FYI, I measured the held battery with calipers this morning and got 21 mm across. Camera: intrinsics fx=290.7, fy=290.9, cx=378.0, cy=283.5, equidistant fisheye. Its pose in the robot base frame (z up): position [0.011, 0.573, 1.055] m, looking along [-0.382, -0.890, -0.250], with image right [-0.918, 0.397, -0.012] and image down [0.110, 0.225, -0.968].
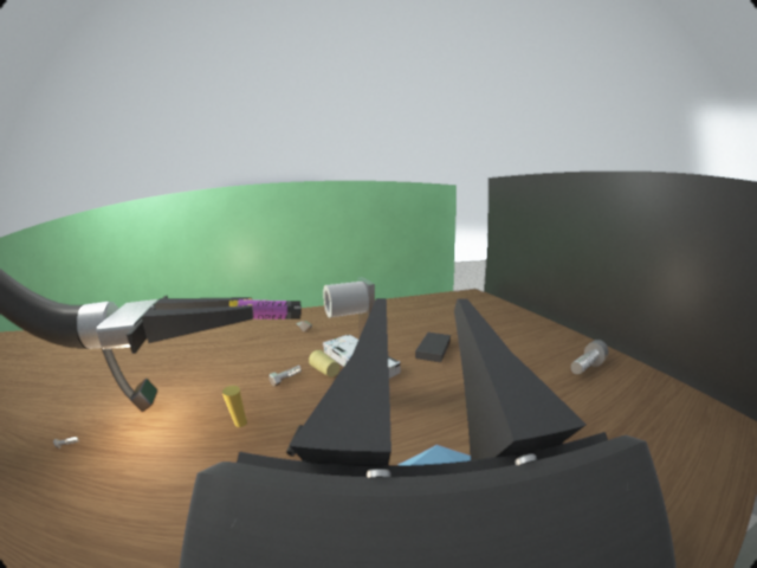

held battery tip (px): (300, 309)
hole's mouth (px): (327, 301)
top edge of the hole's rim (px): (325, 290)
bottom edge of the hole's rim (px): (328, 312)
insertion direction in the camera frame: [0.92, -0.11, 0.38]
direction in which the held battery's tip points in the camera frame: [0.94, 0.02, 0.35]
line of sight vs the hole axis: 78°
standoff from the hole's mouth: 20.9 mm
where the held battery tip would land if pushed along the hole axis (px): (318, 307)
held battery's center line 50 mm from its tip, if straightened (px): (256, 315)
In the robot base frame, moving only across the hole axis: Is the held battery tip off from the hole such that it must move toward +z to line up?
yes
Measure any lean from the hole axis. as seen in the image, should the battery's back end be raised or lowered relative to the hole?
it should be lowered.
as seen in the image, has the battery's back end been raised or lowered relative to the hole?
it's been raised.
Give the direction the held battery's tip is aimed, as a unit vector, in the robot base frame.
[-0.99, 0.07, -0.12]
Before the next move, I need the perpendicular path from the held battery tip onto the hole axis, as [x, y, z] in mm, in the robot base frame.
[0.0, 47.1, 21.1]
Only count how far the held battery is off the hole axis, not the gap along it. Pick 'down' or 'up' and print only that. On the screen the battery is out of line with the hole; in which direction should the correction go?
up
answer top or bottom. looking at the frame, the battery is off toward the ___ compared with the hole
bottom
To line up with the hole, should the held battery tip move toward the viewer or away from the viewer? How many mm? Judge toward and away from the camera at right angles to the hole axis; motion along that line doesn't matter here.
Can't tell exactly from this view: somewhere between 60.0 mm toward and 37.0 mm toward. A closer look or another angle would help.
